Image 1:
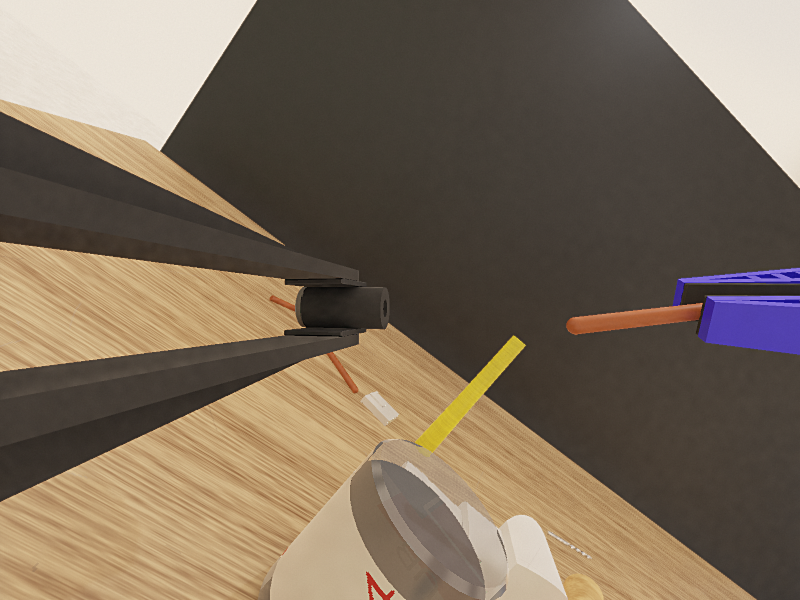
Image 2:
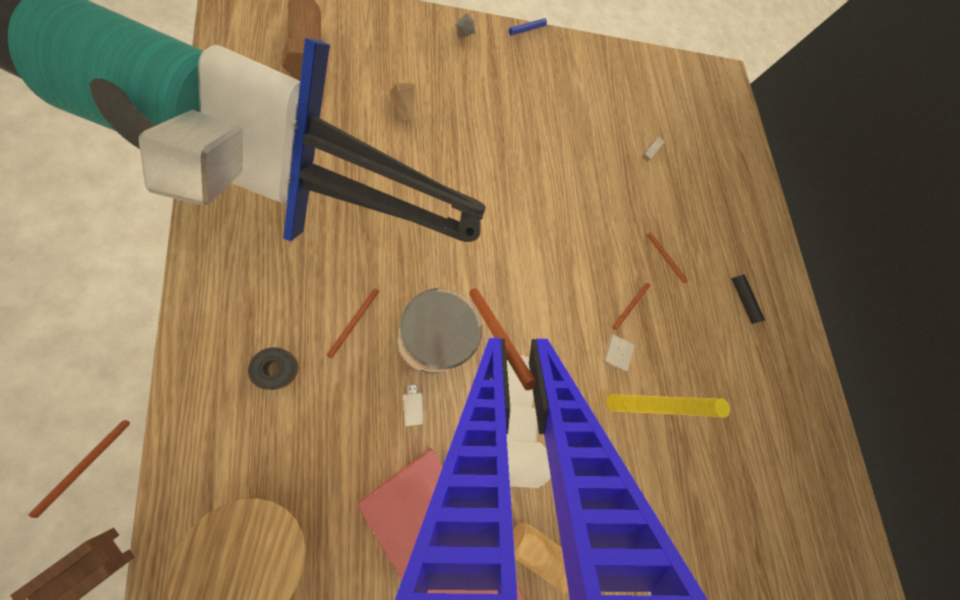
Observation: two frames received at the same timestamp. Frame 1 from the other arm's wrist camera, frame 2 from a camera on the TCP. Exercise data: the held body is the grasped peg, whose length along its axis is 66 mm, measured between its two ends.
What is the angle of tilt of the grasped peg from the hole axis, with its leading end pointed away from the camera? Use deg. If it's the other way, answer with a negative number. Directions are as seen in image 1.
-19
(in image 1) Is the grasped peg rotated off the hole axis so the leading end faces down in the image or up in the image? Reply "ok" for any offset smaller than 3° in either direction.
down
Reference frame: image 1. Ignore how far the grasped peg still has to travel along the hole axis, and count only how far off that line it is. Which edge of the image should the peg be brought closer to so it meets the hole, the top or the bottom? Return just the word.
top
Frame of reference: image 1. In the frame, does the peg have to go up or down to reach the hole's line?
It has to go up in the frame.
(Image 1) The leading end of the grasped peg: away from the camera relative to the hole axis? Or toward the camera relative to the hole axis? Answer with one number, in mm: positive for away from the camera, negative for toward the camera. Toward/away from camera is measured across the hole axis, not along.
5.4
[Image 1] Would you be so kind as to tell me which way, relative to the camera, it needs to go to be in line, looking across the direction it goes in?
Toward the camera
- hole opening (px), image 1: (385, 308)
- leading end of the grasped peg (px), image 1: (567, 326)
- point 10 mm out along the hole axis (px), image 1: (415, 308)
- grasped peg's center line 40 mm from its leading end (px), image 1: (679, 313)
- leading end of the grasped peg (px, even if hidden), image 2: (472, 290)
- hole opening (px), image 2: (469, 231)
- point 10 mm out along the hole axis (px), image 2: (469, 238)
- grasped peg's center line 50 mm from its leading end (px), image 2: (513, 356)
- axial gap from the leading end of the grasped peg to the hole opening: 57.4 mm
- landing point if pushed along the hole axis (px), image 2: (474, 241)
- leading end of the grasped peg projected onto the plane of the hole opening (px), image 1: (388, 322)
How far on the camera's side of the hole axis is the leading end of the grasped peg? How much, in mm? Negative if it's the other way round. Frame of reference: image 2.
-6.3
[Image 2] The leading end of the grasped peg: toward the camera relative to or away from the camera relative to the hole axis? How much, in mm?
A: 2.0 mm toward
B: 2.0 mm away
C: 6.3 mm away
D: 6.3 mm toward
C
